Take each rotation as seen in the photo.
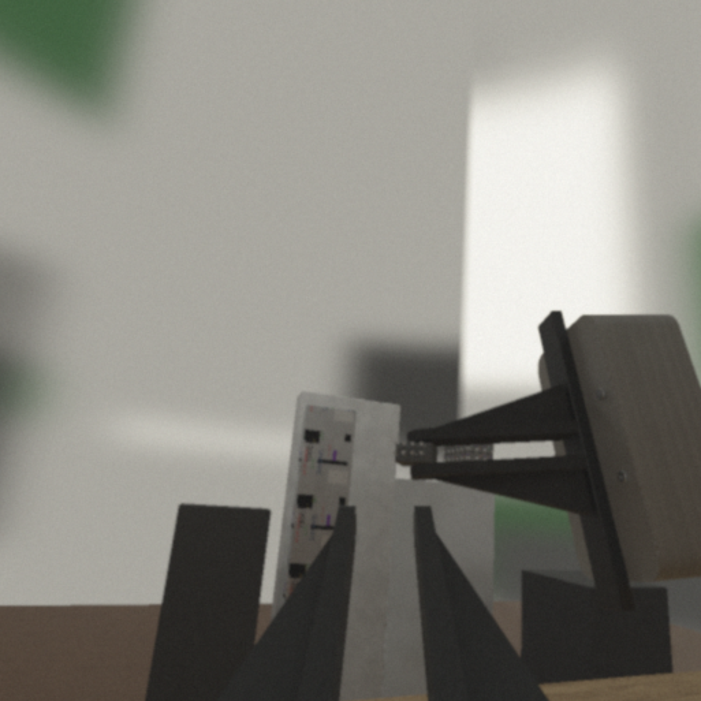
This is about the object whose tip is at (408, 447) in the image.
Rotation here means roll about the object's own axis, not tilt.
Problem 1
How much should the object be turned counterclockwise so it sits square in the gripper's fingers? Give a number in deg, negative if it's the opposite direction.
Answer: 9
